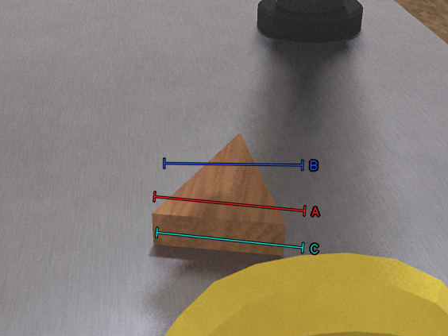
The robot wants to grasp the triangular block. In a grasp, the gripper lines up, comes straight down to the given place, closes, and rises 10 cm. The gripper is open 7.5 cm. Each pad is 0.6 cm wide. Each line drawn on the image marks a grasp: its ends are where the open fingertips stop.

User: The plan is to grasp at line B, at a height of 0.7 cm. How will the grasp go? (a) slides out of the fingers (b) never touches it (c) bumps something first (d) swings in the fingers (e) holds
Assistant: e
